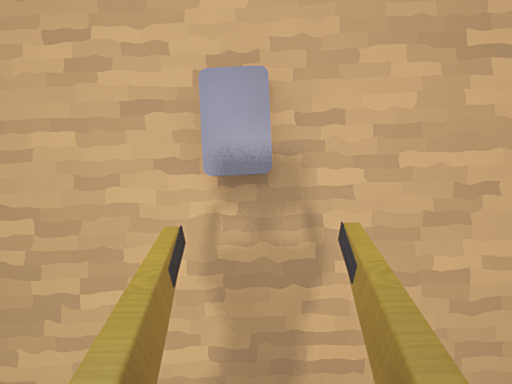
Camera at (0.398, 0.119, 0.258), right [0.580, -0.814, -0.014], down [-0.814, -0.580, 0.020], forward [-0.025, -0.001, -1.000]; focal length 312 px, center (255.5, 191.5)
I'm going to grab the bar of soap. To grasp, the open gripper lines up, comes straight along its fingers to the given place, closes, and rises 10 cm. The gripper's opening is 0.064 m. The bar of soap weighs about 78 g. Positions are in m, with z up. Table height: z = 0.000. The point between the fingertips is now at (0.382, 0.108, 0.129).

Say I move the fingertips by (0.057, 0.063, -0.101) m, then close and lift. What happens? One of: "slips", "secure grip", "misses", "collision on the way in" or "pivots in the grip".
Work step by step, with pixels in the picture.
Open fingertips: (191, 99) and (279, 97)
Their height above the table: 0.028 m
Way in: clear.
Between the pads: nothing. They close 0.002 m short of it.
Answer: misses

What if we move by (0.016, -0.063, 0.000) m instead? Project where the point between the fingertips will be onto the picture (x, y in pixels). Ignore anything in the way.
(408, 288)

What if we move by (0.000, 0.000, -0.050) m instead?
(261, 219)

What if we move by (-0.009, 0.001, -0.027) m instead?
(249, 238)

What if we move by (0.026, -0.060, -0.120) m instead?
(340, 226)

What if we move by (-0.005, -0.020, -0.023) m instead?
(288, 257)

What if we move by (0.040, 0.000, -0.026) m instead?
(307, 159)

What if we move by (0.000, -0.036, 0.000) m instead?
(331, 282)
